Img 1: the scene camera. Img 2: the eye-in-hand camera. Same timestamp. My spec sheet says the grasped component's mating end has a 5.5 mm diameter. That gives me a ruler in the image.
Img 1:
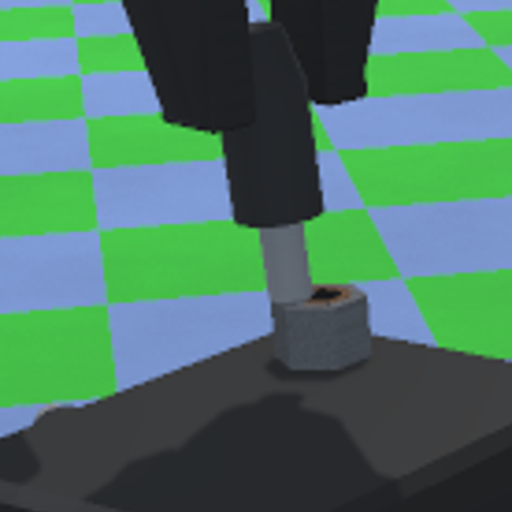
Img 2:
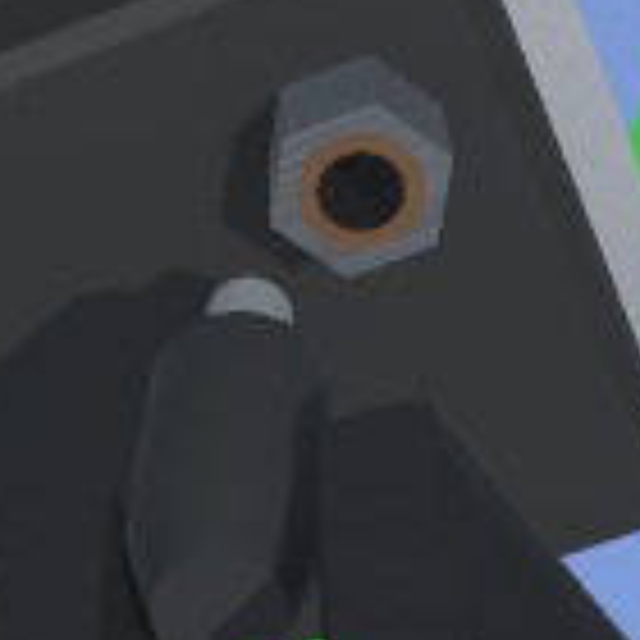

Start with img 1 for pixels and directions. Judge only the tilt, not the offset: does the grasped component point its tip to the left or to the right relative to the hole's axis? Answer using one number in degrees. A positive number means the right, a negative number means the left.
3.3
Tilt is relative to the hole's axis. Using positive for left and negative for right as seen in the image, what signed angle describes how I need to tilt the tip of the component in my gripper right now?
3.3°
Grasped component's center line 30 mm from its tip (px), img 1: [256, 59]
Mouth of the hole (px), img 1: [318, 295]
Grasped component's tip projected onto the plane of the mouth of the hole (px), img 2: [250, 293]
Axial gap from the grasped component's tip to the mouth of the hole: 2.2 mm
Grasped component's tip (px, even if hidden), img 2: [250, 309]
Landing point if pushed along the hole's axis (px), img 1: [293, 319]
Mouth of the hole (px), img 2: [360, 191]
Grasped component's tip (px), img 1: [291, 302]
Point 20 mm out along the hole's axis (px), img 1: [306, 140]
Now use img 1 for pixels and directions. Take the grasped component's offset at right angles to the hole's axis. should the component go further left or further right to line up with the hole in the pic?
further right
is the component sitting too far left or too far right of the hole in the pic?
too far left
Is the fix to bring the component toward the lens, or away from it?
Away from the lens, 9.8 mm.
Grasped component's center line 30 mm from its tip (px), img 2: [224, 570]
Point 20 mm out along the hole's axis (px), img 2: [378, 347]
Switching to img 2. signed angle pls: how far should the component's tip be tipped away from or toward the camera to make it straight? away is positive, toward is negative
-1.9°
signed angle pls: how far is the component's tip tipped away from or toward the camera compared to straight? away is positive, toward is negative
+1.9°
